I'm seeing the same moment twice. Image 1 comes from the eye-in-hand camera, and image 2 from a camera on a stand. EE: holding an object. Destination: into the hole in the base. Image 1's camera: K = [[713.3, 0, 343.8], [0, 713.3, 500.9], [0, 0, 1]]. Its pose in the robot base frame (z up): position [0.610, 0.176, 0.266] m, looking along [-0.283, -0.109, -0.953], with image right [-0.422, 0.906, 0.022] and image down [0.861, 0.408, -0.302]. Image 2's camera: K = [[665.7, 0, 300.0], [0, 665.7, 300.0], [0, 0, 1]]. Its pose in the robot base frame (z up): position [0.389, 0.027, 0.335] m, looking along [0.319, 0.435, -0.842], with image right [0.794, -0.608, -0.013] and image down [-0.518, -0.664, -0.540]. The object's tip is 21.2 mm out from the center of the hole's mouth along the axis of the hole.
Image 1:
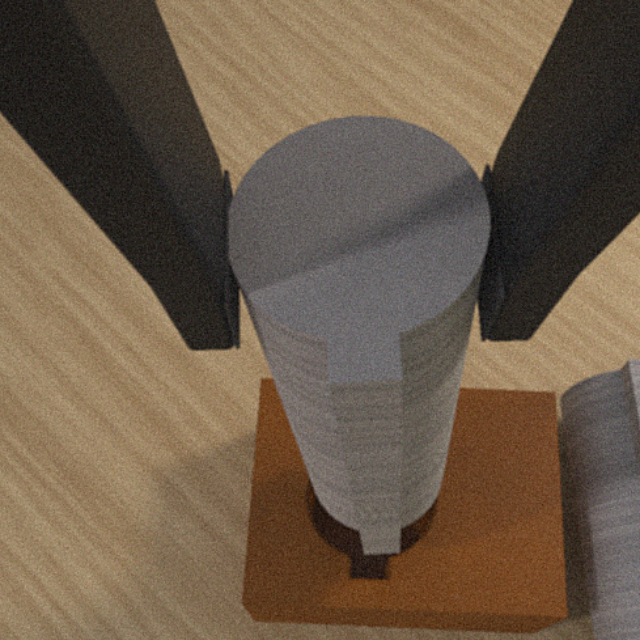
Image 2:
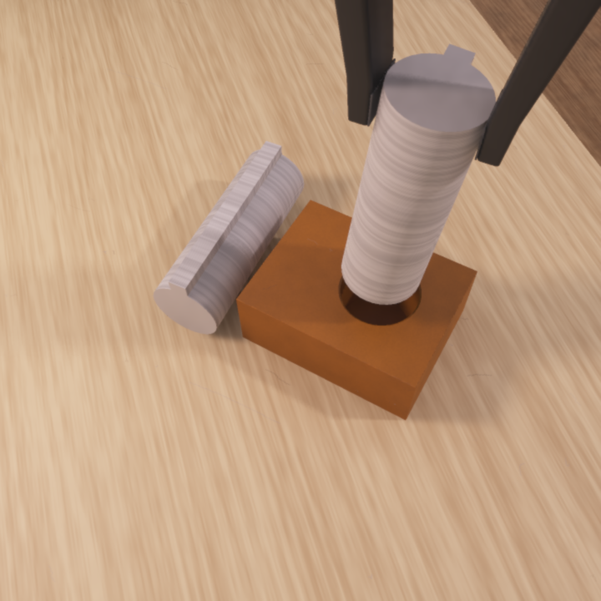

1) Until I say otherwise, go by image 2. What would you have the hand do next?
Tilt the object's rear end 5 degrees to the left, pivoting on its bottom. Twist it 5 degrees clockwise, as seen from its rear end. Shift the object 0.9 mm to the right and 2.0 mm away from the viewer. Then push it straight in.
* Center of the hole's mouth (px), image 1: (371, 497)
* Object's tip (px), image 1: (376, 468)
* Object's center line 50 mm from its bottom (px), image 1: (371, 400)
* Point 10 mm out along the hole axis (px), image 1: (373, 487)
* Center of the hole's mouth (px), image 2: (379, 290)
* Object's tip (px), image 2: (381, 270)
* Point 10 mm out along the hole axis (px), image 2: (381, 279)
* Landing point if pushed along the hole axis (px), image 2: (377, 293)
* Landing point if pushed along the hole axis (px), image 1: (372, 490)
